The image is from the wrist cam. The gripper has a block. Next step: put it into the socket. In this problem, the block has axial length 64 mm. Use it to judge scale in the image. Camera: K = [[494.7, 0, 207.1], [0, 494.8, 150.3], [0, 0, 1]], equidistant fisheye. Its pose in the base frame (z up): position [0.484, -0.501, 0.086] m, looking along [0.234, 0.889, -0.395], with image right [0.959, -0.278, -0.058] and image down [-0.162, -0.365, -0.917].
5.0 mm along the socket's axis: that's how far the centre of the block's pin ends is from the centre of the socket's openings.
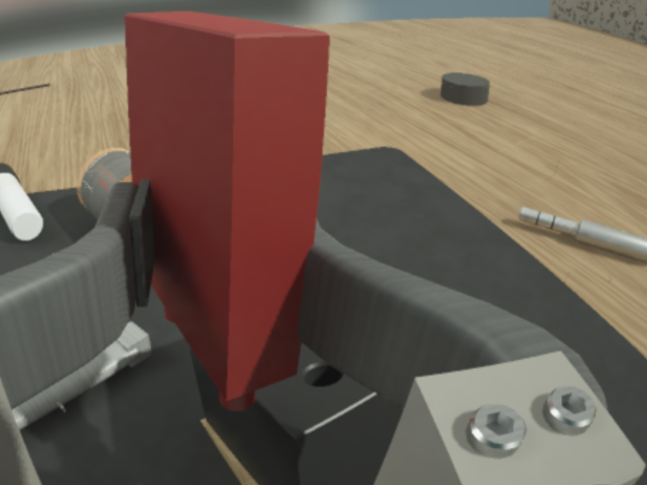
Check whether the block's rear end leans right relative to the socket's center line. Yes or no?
Yes

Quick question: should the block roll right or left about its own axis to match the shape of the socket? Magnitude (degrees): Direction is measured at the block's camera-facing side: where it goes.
1° right

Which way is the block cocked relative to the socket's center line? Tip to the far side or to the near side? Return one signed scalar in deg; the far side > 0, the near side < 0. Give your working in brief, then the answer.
If it were straight, the block would be seen about 57° from end-on
It's seen about 47° from end-on
Its rear end leans 57 - 47 = 10° to the near side, so its tip points to the far side
=> 10

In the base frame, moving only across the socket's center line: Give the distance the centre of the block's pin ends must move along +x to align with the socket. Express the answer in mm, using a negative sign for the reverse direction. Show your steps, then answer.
Move right ≈ 16.5 mm, along [0.97, -0.22, 0.10]
Move to the far side ≈ 6.0 mm, along [0.24, 0.94, -0.24]
x: 16.5 × 0.97 + 6.0 × 0.24 = 17.4 mm
=> 17.4

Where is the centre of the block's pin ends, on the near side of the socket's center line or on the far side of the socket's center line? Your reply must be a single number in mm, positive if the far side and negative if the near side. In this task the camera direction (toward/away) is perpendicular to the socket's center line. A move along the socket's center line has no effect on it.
-6.0

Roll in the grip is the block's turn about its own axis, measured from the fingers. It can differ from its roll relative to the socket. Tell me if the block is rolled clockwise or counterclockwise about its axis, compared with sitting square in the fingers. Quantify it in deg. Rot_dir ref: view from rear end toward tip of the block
25° counterclockwise

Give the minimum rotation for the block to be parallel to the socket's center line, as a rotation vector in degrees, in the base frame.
[-12, -7, 1]

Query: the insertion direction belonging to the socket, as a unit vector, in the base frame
[0.04, -0.25, -0.97]

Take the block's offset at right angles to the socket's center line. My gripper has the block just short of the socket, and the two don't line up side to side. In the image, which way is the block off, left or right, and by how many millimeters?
Left, 16.5 mm

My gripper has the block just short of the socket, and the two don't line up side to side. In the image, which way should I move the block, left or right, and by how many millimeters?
Right, 16.5 mm

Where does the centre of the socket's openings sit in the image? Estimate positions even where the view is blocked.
(284, 345)

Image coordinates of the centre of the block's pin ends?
(205, 354)

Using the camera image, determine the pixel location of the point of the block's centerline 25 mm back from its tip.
(204, 249)

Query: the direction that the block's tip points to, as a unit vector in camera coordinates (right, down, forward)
[0.00, 0.94, 0.33]

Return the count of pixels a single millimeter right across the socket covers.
4.6

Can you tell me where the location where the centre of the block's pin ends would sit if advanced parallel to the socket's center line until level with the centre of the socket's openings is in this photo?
(209, 374)
